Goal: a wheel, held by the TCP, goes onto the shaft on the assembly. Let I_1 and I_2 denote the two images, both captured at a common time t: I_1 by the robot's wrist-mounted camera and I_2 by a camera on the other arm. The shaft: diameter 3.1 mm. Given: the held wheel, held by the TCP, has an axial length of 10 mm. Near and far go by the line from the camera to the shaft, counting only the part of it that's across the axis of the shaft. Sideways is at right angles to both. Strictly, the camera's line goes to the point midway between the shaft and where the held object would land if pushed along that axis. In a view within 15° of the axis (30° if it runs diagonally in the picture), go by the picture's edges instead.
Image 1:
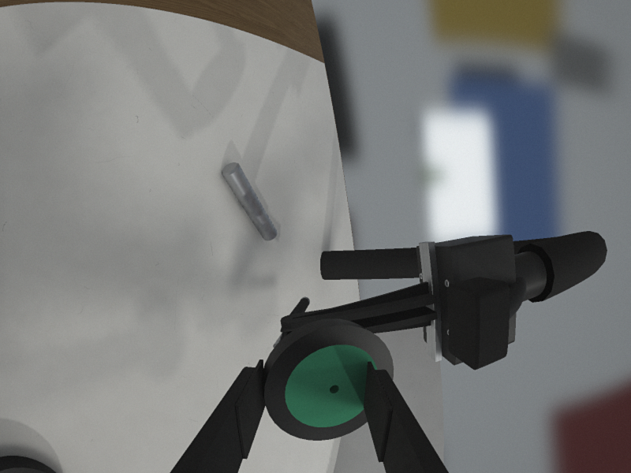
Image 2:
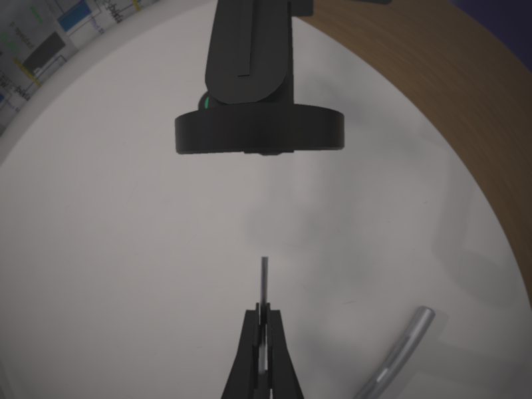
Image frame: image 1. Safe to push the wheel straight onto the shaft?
Not yet. Swing the wheel's back end 21° left and 8° away from the camera, pivoting on its leading end. Move the wheel 27 mm left and 12 mm away from the camera. Then push it straight on.
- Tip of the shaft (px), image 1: (275, 346)
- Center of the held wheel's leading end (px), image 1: (325, 377)
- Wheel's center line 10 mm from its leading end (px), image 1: (334, 389)
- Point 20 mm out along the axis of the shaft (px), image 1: (266, 360)
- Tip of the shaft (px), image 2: (264, 256)
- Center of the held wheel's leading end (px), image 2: (260, 149)
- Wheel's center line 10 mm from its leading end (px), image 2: (259, 118)
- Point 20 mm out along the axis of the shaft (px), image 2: (265, 210)
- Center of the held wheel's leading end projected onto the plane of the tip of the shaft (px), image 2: (256, 267)
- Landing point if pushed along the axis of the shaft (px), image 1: (329, 346)
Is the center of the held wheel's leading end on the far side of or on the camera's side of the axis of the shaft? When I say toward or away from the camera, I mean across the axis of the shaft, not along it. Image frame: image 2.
Camera's side
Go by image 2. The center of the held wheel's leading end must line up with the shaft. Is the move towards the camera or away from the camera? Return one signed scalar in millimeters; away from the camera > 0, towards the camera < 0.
30
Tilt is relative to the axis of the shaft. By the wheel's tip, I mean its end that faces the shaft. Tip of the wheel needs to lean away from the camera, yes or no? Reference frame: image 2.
No
